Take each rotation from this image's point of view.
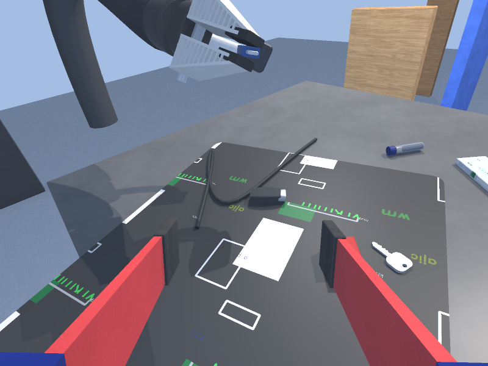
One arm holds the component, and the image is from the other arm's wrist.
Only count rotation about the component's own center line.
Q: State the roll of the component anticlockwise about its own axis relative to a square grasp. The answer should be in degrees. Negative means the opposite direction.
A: 19
